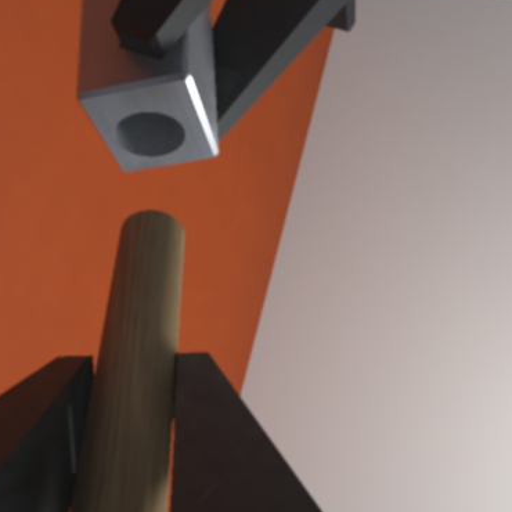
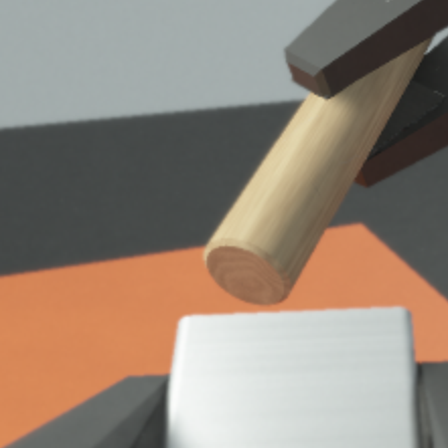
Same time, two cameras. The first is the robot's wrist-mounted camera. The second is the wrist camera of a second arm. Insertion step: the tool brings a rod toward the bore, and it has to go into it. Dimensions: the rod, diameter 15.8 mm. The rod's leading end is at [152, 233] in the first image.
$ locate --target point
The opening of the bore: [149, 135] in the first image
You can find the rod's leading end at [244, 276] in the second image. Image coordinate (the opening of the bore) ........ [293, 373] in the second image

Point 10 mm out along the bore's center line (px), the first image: [149, 169]
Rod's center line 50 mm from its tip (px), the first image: [132, 399]
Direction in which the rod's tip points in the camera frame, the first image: [0.02, -0.71, 0.71]
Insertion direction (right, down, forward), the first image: [-0.04, -0.92, 0.39]
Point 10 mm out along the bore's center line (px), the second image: [294, 322]
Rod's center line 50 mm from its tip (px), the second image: [353, 101]
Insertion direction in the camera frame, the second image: [0.06, 0.71, -0.70]
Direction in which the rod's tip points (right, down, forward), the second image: [-0.32, 0.70, -0.64]
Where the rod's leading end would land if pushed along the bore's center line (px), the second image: [235, 385]
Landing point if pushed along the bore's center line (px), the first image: [152, 157]
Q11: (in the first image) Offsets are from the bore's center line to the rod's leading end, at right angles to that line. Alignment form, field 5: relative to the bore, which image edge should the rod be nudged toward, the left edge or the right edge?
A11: Left edge
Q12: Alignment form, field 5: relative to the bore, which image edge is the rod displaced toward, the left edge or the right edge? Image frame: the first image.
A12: Right edge
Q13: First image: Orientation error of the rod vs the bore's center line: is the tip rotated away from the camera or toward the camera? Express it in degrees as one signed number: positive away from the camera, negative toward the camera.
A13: 21.7
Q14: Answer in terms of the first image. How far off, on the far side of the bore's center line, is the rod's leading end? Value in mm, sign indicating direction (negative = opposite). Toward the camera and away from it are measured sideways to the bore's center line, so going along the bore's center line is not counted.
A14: 9
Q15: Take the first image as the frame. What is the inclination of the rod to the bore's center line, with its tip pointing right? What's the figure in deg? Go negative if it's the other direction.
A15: 4.6
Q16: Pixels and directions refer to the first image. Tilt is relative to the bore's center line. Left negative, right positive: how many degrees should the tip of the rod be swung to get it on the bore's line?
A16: -4.6°
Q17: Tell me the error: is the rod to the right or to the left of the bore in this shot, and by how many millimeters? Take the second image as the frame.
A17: To the left, 8 millimeters
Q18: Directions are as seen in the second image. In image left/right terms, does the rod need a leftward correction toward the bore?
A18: No
